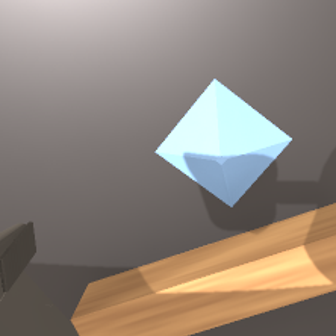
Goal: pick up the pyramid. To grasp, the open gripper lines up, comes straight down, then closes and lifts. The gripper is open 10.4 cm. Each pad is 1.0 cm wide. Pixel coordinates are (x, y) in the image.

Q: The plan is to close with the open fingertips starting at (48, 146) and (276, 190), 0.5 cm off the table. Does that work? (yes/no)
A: no
